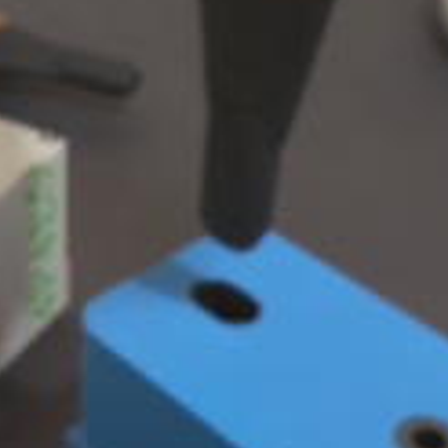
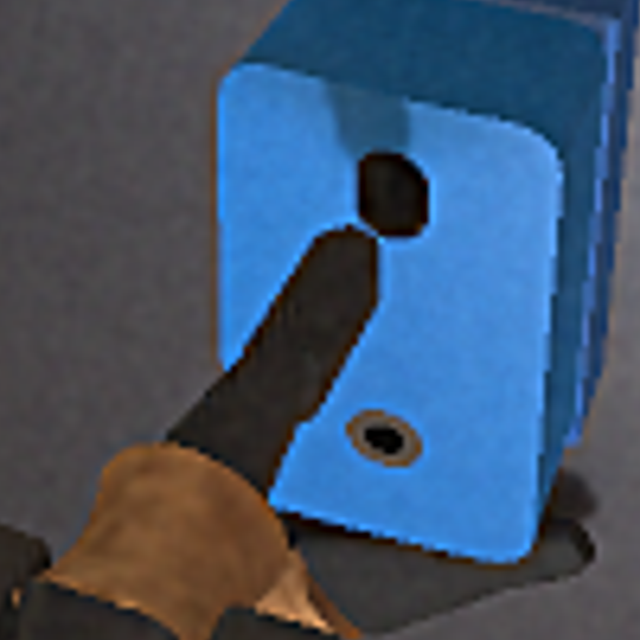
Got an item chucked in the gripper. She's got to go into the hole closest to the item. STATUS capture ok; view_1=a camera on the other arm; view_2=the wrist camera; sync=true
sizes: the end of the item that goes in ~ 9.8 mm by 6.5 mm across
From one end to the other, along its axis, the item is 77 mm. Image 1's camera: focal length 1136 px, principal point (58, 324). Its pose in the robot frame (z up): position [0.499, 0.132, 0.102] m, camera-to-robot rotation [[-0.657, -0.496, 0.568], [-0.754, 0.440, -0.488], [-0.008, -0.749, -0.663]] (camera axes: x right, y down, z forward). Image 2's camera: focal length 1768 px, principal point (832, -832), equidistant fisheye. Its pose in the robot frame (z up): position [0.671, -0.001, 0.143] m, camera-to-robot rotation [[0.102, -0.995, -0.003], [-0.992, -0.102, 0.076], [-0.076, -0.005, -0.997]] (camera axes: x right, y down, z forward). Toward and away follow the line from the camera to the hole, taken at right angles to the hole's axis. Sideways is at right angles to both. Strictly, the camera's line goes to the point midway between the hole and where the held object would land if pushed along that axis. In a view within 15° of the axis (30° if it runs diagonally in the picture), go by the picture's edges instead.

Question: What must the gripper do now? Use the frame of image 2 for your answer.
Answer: It's lined up and straight, so guide it straight in.
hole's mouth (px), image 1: (225, 301)
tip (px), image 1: (232, 237)
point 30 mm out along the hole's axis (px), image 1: (248, 101)
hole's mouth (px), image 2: (391, 196)
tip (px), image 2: (356, 255)
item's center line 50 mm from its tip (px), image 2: (131, 625)
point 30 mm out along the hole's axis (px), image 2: (282, 380)
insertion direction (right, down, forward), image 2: [0.08, 0.00, 1.00]
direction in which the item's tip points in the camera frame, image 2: [0.08, 0.01, 1.00]
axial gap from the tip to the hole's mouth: 10.5 mm
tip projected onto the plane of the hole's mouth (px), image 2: (390, 196)
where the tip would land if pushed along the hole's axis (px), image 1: (225, 301)
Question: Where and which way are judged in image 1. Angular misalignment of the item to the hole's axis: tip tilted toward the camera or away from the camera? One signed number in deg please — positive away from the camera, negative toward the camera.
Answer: 0
